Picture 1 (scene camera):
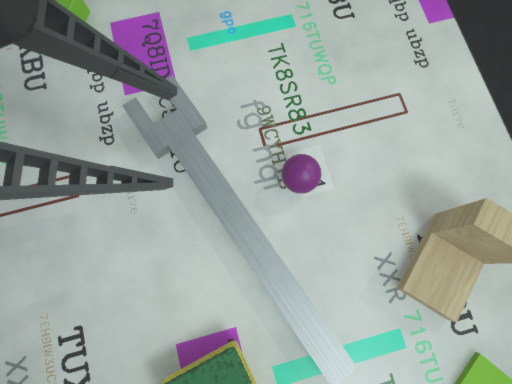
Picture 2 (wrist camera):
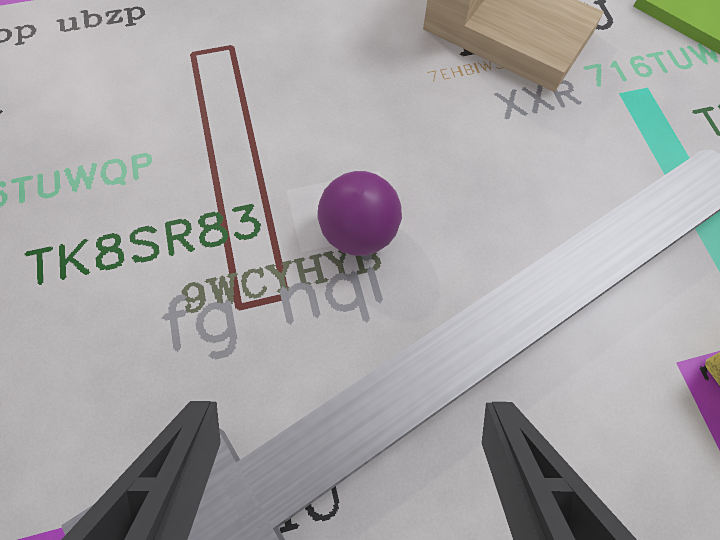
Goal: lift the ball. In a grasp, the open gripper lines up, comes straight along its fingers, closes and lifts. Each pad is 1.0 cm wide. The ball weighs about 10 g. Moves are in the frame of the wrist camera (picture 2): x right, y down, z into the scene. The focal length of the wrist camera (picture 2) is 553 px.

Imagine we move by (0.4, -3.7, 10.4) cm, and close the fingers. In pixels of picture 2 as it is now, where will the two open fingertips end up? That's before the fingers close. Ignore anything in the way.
(297, 250) and (432, 251)

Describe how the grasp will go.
It slips out as the fingers close.

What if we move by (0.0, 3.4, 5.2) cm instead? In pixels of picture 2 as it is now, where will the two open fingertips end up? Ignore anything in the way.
(264, 489) and (443, 489)

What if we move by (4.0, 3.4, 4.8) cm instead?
(403, 494) and (586, 494)

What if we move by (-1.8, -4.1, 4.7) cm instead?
(199, 231) and (383, 233)

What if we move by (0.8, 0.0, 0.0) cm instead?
(261, 422) and (525, 422)
